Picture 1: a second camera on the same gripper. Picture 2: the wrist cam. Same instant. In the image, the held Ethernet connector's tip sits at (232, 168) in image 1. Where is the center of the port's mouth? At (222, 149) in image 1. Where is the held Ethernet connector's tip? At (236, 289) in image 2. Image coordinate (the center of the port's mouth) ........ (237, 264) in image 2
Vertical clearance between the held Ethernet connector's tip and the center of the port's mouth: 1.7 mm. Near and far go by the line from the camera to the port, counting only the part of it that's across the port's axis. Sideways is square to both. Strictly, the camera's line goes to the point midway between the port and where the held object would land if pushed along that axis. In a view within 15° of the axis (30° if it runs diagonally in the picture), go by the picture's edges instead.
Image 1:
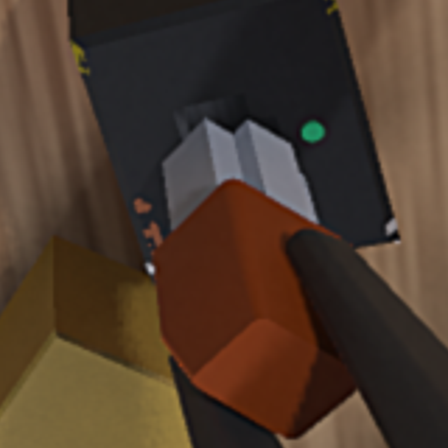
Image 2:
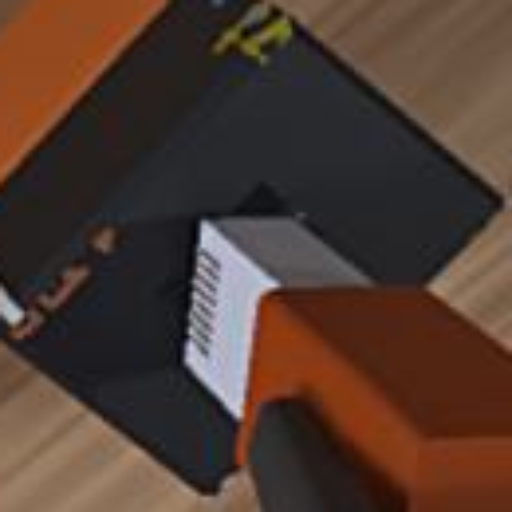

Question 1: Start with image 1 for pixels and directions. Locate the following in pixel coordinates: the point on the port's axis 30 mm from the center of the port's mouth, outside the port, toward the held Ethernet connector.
(260, 326)

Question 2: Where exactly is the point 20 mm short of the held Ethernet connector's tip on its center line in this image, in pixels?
(256, 281)

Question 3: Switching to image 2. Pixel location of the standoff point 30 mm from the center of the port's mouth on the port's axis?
(442, 451)

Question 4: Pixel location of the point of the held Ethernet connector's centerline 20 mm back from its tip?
(365, 408)

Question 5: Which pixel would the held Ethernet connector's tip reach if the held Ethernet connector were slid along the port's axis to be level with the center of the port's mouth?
(227, 281)

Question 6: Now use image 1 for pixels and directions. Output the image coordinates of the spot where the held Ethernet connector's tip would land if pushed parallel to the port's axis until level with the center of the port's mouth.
(230, 160)

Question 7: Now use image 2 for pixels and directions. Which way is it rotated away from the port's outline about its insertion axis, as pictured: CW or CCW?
CCW

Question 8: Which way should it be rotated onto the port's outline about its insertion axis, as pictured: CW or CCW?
CW

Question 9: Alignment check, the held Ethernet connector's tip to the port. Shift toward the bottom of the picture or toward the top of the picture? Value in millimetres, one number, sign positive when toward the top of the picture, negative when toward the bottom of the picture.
1.4

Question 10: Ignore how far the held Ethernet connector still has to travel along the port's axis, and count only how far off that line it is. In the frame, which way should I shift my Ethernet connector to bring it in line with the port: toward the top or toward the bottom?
top

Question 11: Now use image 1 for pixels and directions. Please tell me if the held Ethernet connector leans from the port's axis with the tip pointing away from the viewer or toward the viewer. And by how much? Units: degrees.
0°

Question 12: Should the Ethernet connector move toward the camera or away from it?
toward

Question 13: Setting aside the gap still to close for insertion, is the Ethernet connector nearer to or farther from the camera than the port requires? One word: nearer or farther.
farther
